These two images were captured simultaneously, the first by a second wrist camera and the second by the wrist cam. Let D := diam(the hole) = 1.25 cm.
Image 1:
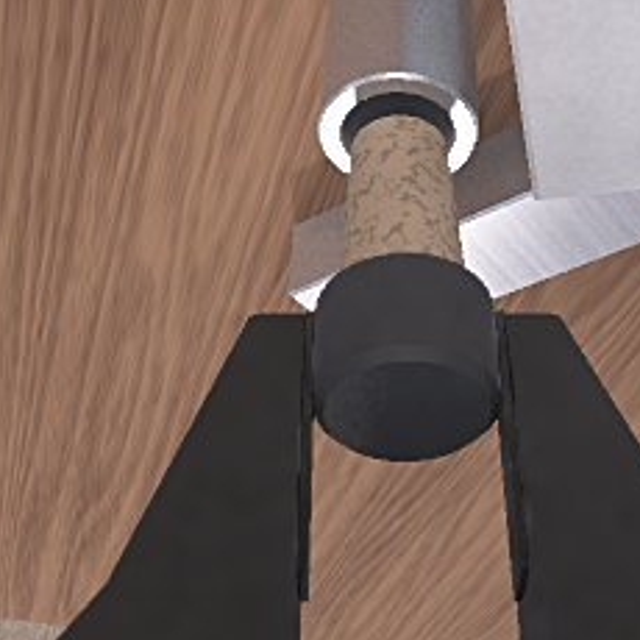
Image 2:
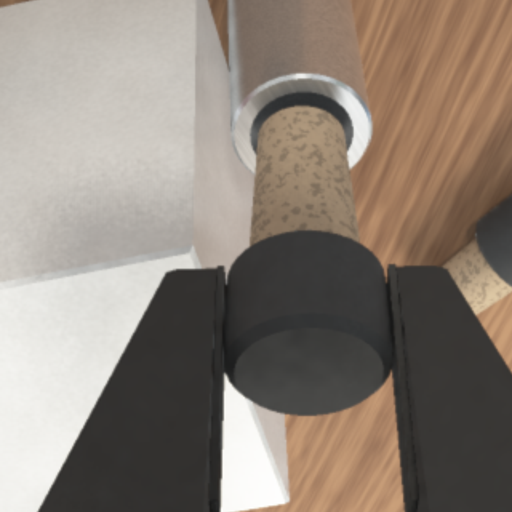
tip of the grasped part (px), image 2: [301, 139]
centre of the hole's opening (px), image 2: [301, 135]
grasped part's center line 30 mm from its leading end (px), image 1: [406, 376]
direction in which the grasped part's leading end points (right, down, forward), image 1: [-0.02, -0.76, 0.65]
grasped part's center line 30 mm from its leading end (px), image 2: [307, 340]
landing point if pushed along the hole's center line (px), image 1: [399, 140]

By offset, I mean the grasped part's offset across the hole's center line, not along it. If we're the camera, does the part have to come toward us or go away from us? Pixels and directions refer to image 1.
toward us

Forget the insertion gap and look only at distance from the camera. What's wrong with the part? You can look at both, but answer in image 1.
Too far from the camera.

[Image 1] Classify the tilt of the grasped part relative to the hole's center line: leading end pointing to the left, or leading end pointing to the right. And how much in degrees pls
left, 2 degrees

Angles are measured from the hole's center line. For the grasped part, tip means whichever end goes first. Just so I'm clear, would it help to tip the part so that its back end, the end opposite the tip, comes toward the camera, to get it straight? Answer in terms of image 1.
No

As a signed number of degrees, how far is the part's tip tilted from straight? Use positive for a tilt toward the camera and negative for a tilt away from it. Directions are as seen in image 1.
-5°
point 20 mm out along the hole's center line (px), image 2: [312, 248]
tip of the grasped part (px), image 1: [398, 153]
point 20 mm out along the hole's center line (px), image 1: [394, 284]
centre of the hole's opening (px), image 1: [397, 135]
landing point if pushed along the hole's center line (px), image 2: [300, 130]
